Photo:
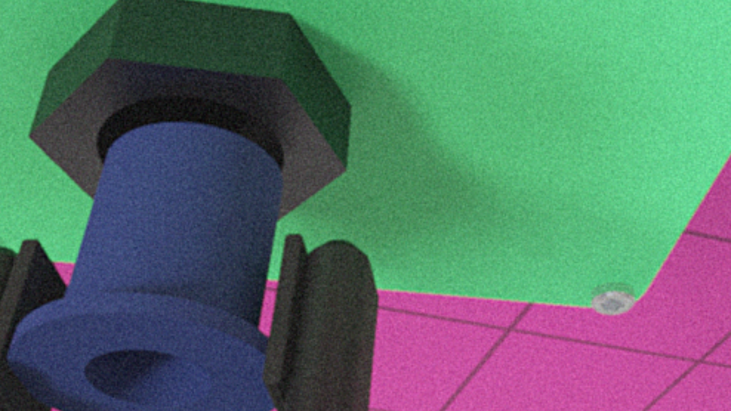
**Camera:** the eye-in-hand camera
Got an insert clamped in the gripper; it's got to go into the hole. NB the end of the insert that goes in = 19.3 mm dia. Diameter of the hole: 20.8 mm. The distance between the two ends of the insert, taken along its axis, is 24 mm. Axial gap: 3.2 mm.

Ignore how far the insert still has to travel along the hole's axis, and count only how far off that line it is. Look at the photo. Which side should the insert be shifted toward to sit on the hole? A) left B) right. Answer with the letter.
A

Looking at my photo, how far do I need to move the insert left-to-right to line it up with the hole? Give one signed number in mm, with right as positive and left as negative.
-1 mm

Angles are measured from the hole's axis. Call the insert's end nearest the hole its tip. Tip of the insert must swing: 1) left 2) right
1
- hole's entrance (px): (191, 154)
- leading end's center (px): (195, 176)
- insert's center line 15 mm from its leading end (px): (167, 296)
